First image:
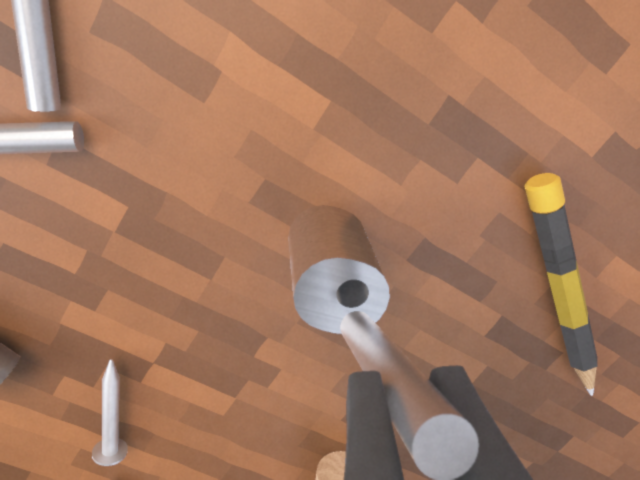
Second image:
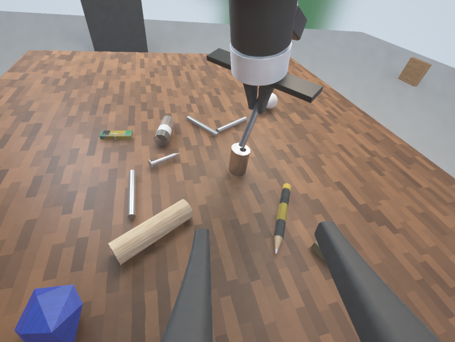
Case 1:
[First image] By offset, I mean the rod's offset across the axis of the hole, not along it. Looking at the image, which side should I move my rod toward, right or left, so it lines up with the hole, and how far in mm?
Right, 1 mm

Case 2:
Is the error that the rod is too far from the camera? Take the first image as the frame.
Yes

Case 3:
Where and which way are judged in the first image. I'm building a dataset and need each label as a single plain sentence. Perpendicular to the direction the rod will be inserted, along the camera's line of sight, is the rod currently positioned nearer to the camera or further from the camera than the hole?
It is positioned further from the camera.

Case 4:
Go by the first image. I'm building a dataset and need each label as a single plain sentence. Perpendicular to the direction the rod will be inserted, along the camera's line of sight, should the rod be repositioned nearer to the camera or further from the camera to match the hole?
It should be repositioned nearer to the camera.

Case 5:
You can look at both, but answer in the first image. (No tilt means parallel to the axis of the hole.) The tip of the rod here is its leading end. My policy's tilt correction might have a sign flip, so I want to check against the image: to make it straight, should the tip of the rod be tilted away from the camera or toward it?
The tip should be tilted toward the camera.

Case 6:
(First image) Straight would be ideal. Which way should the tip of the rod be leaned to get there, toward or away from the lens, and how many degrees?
Toward the lens, 22°

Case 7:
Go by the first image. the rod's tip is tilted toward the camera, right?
no

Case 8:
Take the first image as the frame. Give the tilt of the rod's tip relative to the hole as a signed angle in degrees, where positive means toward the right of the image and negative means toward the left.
-6°

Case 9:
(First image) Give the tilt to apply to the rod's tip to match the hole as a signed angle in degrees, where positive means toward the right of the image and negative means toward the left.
+6°
